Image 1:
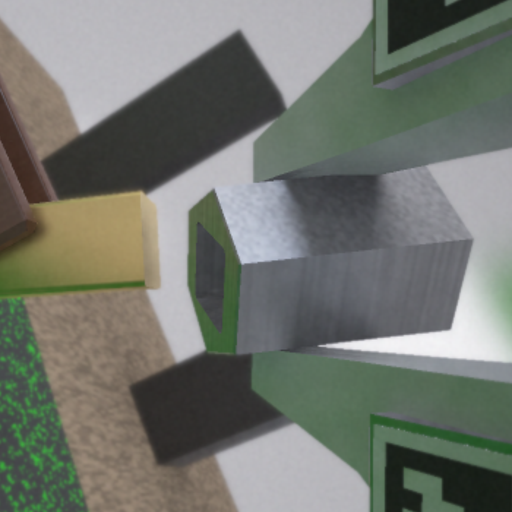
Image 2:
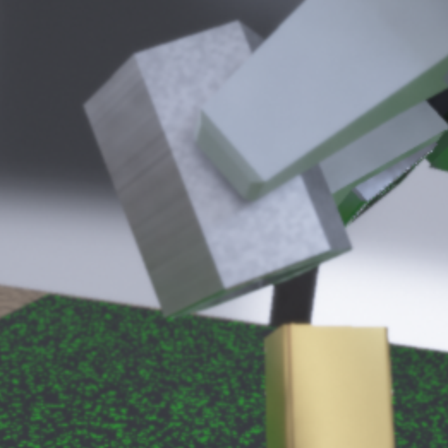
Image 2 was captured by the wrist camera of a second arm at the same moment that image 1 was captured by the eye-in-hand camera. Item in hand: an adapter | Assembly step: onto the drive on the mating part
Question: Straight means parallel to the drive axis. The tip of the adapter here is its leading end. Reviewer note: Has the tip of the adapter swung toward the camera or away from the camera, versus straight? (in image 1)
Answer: The tip has swung 21.6° toward the camera.
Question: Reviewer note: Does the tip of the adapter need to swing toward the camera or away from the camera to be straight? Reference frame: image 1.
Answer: The tip needs to swing 21.6° away from the camera.
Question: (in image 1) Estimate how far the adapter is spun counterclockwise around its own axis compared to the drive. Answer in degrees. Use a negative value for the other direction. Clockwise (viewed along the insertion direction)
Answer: 28.6
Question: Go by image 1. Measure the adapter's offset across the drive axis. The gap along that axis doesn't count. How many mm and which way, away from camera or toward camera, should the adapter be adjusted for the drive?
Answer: 6.3 mm toward the camera.
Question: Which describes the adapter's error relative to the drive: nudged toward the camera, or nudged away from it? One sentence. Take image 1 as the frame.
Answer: It's nudged away from the camera.
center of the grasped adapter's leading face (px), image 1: (208, 276)
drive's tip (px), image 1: (151, 242)
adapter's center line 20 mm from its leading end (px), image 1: (341, 261)
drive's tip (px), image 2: (323, 333)
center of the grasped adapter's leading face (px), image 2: (261, 284)
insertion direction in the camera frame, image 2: [0.00, 0.98, -0.20]
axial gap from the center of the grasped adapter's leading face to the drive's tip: 7.0 mm
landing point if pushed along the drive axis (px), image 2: (262, 337)
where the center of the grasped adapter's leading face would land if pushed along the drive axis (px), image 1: (161, 279)
